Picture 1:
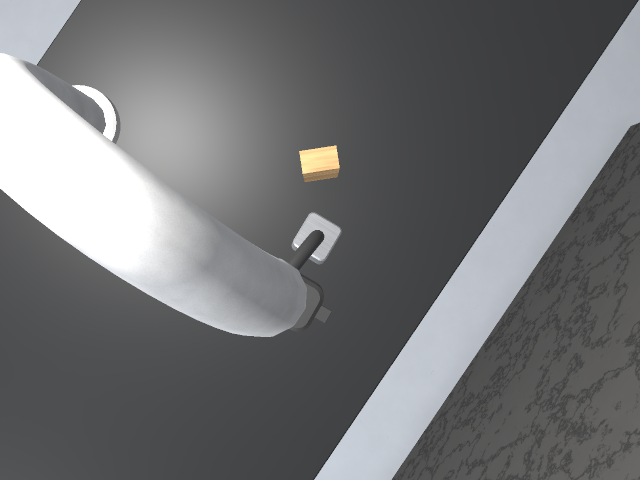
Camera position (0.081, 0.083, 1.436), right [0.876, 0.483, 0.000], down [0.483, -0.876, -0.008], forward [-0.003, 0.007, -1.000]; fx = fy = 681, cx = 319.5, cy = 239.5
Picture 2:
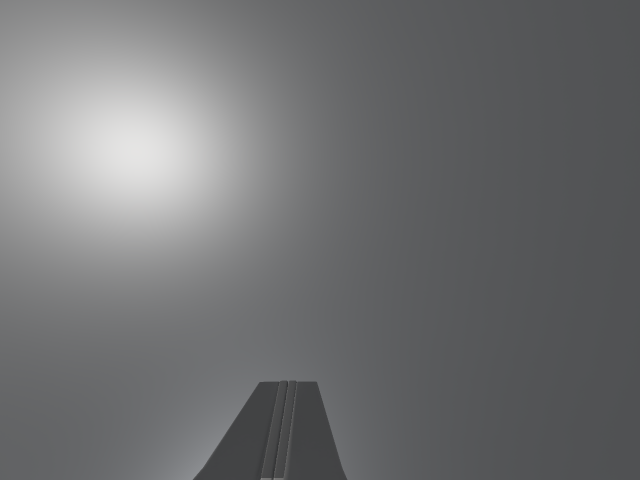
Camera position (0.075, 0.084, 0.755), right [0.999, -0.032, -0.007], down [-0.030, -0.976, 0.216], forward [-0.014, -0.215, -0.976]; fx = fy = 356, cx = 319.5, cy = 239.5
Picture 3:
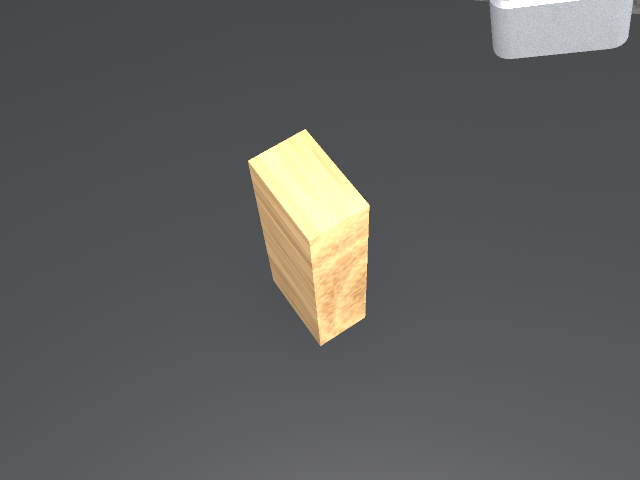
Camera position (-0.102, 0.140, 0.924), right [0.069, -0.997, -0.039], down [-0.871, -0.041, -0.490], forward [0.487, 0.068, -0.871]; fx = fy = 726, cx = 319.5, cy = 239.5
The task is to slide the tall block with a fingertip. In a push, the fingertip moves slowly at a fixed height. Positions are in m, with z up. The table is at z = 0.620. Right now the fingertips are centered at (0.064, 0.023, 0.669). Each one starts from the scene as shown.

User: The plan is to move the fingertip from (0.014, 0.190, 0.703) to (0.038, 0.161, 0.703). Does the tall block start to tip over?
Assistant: Yes.

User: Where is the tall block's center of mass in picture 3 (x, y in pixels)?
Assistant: (313, 248)

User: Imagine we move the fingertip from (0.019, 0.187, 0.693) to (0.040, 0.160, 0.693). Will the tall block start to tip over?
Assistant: Yes.
